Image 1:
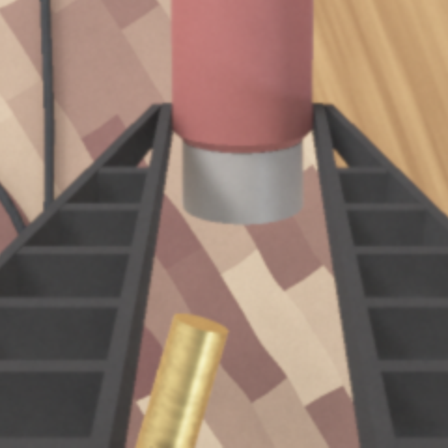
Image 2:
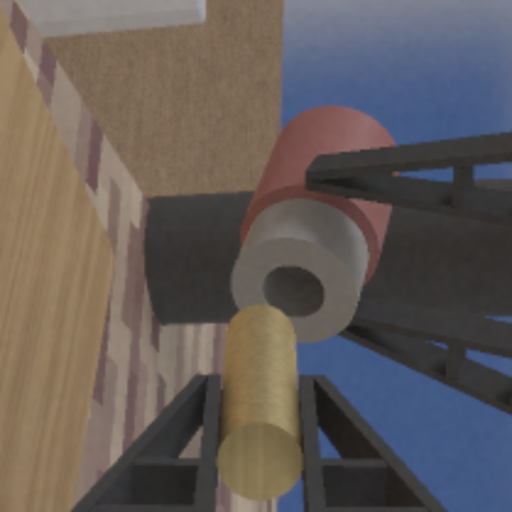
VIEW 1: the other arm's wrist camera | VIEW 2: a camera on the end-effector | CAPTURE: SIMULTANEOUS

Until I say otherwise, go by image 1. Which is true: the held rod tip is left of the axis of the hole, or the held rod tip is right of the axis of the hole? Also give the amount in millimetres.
7.1 mm left

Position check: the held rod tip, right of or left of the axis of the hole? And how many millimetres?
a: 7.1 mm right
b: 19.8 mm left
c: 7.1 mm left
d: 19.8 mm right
c

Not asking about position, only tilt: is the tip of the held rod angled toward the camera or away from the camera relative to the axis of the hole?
Away

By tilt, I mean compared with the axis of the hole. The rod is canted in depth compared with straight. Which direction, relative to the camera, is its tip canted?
Away from the camera

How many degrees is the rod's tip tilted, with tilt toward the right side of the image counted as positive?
17°
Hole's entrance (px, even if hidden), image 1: (242, 203)
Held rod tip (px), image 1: (201, 323)
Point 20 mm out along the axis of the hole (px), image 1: (243, 319)
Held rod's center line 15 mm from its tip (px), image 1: (175, 412)
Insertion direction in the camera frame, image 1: [0.00, -0.99, -0.12]
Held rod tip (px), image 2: (260, 337)
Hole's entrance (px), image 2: (293, 291)
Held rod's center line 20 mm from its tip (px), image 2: (260, 395)
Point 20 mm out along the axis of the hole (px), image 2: (266, 373)
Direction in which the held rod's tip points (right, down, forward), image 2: [0.02, -0.28, 0.96]
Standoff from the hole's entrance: 20.7 mm
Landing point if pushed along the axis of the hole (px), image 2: (289, 253)
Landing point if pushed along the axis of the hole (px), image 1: (200, 203)

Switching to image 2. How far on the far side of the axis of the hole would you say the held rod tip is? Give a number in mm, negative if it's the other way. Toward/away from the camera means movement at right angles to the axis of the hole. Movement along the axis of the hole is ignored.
-6.6

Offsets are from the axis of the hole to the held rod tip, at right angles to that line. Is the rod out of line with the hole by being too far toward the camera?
Yes
